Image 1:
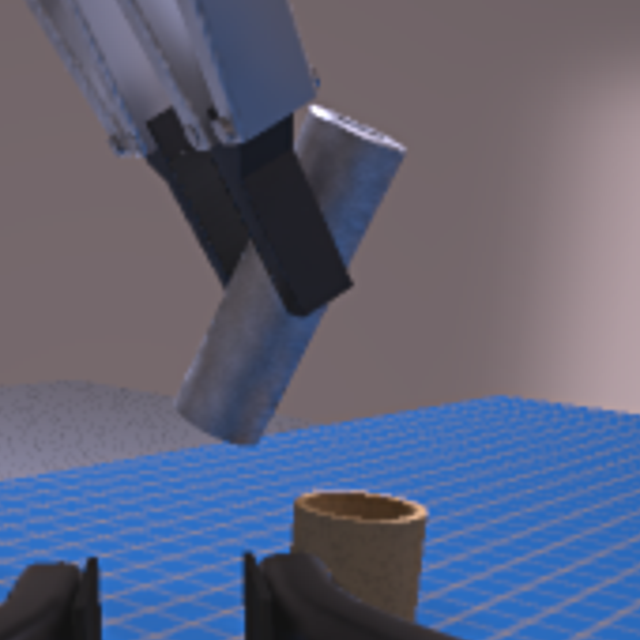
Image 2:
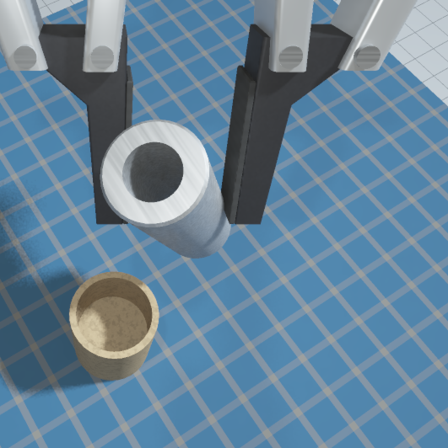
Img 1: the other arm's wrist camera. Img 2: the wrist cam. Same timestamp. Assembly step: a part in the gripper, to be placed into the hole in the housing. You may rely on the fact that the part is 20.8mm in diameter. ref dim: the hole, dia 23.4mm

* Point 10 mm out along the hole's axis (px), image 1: [365, 458]

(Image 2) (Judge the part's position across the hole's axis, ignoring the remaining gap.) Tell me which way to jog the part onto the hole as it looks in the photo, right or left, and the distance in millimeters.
Left, 17.2 millimeters

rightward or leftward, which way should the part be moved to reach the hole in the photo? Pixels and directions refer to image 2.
leftward
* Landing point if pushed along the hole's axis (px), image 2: [189, 242]
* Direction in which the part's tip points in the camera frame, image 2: [0.29, 0.14, 0.95]
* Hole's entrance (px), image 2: [114, 313]

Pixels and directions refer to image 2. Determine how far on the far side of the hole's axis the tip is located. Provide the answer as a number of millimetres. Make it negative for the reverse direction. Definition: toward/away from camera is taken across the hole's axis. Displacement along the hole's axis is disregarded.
29.7
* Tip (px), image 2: [195, 224]
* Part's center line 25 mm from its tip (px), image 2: [184, 210]
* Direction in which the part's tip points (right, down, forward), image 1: [-0.38, 0.82, 0.42]
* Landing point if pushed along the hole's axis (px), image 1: [212, 481]
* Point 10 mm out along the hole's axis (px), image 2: [114, 303]
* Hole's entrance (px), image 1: [360, 505]
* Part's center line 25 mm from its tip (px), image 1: [266, 320]

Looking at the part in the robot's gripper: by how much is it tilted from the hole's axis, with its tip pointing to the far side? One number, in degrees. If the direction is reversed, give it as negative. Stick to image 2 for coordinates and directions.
20

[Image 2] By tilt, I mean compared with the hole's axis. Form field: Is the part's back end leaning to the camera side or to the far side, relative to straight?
The back end leans 20° to the camera side.
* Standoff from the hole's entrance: 13.6 mm
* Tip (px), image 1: [216, 421]

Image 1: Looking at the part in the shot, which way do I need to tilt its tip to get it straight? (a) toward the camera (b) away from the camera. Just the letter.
a

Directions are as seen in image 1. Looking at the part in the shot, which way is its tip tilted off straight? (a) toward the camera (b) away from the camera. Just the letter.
b
